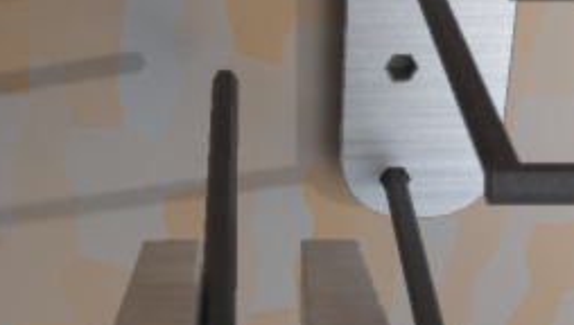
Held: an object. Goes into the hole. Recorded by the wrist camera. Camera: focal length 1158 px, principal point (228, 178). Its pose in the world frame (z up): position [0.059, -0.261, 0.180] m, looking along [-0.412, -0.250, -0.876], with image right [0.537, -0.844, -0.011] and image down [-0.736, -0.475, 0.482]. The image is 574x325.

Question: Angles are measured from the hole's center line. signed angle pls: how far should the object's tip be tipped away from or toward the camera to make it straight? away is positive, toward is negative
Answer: +2°
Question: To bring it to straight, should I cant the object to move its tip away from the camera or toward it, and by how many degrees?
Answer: Tip away from the camera, 2°
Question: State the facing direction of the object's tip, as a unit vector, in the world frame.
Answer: [0.03, 0.02, -1.00]
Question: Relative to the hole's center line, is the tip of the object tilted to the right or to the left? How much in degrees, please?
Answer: 0°
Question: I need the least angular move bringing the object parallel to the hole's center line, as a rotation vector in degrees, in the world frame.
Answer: [-1, 2, 0]
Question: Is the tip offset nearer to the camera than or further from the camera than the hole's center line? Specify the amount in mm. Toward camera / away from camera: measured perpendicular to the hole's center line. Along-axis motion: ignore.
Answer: Nearer, 5.0 mm
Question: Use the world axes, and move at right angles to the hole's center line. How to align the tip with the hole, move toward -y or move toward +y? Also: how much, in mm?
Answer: -y, 24.3 mm
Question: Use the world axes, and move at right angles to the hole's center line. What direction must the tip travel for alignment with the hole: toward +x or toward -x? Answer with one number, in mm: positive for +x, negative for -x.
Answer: 14.9
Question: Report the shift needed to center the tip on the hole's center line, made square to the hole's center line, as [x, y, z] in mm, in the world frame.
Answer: [14.9, -24.3, 0.0]
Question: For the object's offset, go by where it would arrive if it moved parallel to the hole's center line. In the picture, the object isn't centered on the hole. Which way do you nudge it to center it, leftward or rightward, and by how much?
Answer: Rightward, 28.1 mm
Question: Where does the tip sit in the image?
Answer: (225, 79)
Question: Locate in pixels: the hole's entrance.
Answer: (401, 67)
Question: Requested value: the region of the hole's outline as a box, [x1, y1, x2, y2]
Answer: [387, 56, 415, 79]
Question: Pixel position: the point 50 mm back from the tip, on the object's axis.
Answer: (219, 262)
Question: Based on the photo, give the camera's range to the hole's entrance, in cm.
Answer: 19.1 cm
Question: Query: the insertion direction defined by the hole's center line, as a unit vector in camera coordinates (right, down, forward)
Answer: [0.01, -0.48, 0.88]
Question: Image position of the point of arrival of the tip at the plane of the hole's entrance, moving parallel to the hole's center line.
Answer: (225, 64)
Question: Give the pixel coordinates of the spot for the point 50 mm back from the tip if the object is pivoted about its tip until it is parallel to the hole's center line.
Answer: (219, 249)
